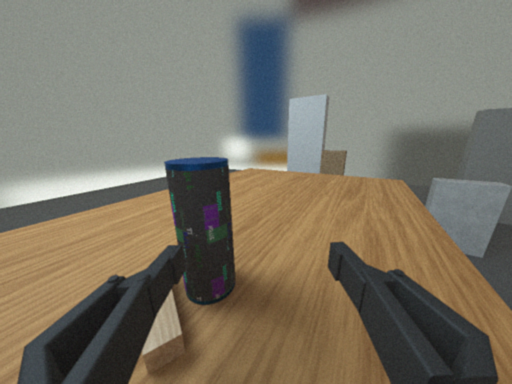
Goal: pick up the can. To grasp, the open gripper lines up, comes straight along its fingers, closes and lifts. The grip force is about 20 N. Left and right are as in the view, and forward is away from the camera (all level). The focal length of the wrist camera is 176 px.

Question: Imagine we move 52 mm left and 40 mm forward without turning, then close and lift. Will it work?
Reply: Yes.

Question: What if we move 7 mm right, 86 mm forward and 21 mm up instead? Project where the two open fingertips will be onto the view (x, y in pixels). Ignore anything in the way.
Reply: [215, 195] and [307, 193]

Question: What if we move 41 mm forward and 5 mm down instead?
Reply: [201, 235] and [311, 232]

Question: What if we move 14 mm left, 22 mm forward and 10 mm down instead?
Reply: [179, 251] and [302, 249]

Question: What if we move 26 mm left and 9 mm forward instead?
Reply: [156, 250] and [291, 247]

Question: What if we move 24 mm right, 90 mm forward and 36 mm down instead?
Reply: [233, 236] and [317, 234]

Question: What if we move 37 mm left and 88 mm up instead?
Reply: [102, 133] and [281, 130]

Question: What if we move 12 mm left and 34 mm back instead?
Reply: [138, 297] and [331, 293]

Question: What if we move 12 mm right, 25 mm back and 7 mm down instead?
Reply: [189, 293] and [362, 289]
